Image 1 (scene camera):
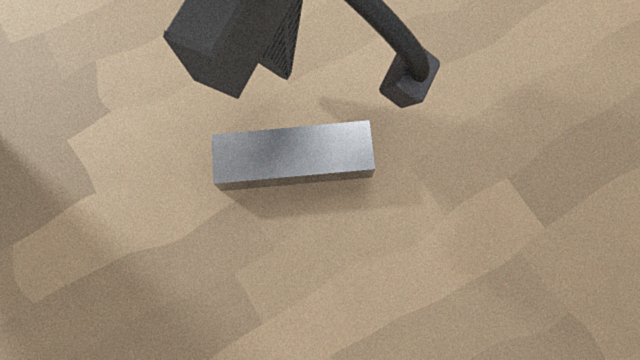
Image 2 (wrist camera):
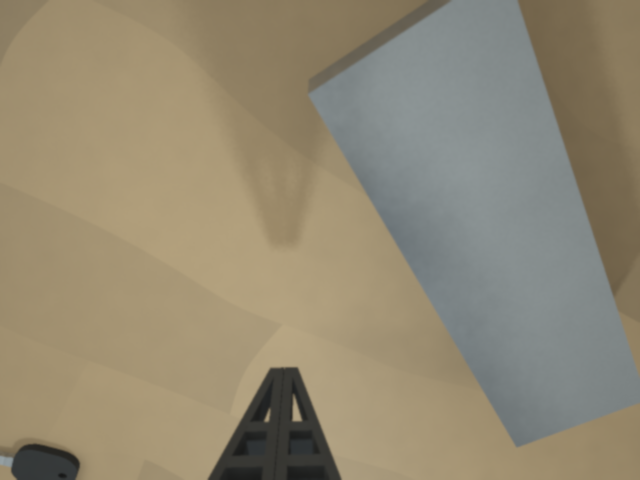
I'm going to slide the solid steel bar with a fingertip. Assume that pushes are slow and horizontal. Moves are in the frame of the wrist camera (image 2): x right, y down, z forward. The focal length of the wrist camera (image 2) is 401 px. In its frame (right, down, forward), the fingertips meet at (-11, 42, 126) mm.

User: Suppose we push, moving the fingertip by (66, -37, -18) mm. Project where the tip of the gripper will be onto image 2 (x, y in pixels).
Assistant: (522, 261)

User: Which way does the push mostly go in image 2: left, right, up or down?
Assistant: right

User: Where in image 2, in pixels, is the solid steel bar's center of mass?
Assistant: (490, 252)

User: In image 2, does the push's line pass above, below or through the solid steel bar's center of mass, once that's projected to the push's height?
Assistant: Through it

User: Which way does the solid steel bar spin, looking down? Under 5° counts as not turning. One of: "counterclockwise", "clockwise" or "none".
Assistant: none

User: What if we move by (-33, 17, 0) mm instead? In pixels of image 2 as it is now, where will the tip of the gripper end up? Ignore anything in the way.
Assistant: (180, 428)
